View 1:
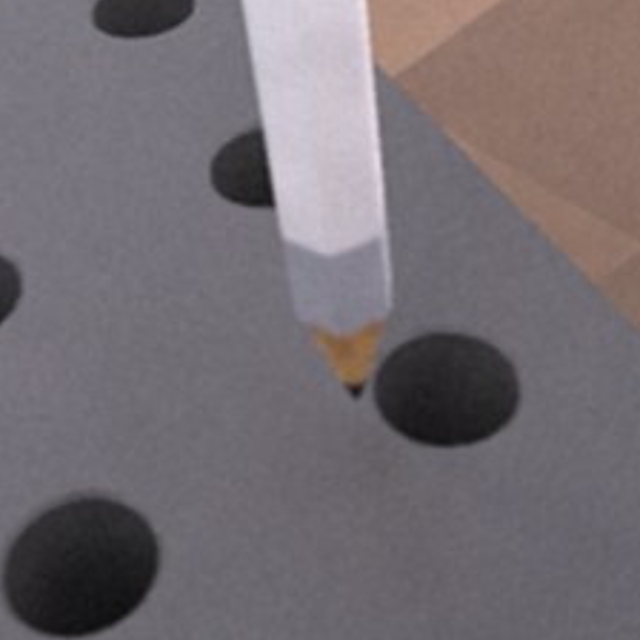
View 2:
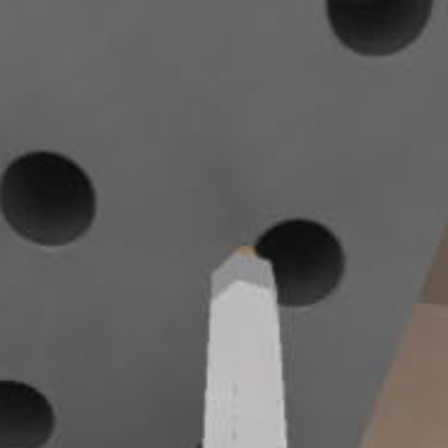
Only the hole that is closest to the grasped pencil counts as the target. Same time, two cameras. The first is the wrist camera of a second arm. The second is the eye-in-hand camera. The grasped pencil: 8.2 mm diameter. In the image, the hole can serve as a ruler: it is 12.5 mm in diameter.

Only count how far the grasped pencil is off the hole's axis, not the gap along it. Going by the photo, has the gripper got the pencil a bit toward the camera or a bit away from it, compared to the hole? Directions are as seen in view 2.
A bit toward the camera, 4.0 mm.

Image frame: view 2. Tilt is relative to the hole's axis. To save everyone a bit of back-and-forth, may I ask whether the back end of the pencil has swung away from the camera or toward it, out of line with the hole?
Toward

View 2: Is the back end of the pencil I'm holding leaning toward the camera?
Yes.

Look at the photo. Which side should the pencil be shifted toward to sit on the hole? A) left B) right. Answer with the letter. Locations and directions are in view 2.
B
